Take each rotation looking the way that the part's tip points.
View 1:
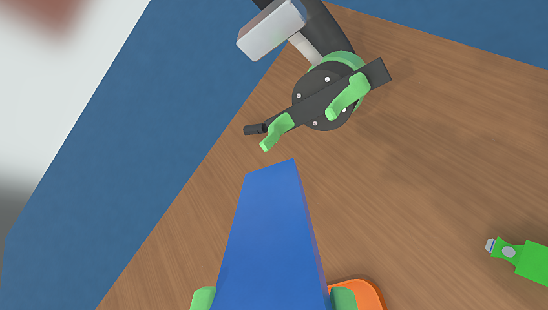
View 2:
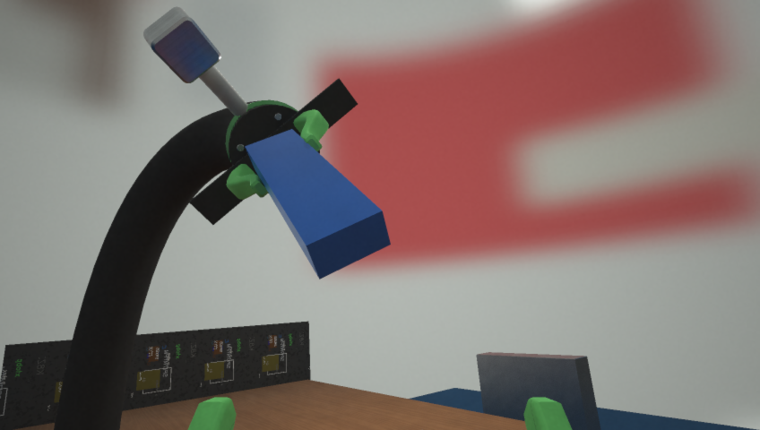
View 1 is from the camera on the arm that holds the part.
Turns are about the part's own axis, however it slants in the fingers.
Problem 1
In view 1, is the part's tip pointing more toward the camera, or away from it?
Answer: Away
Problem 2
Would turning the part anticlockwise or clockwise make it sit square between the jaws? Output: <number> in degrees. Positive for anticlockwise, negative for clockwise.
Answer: -20
